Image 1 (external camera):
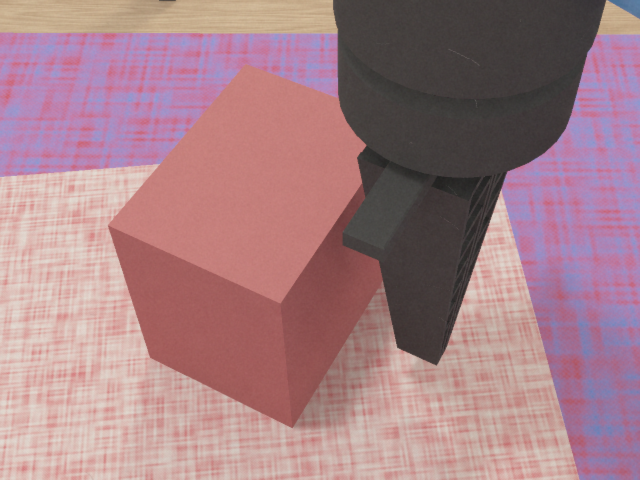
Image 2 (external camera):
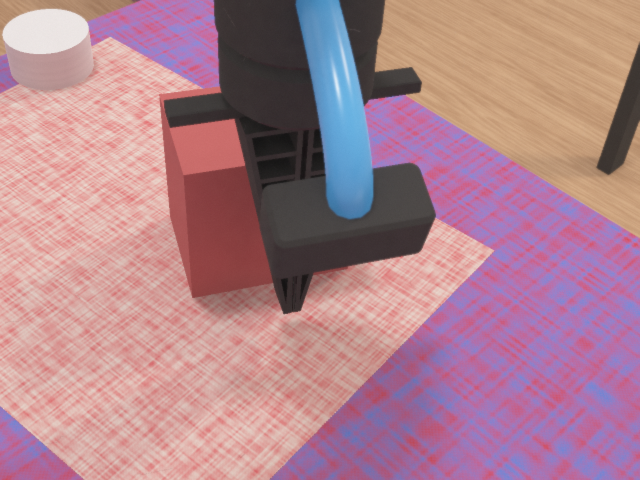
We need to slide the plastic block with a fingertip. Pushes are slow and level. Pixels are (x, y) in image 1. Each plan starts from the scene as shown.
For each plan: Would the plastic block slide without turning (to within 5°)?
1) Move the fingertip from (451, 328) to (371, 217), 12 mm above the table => No.
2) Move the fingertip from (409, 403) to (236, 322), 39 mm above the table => No.
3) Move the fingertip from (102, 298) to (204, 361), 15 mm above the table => No.
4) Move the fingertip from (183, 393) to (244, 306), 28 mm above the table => Yes.
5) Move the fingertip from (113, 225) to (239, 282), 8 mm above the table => Yes.
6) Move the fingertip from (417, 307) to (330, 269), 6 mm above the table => No.
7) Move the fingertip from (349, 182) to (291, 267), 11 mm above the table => Yes.
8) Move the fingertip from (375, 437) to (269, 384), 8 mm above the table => No.
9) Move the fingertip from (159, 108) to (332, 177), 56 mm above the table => No.
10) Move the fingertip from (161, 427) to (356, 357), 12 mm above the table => No.
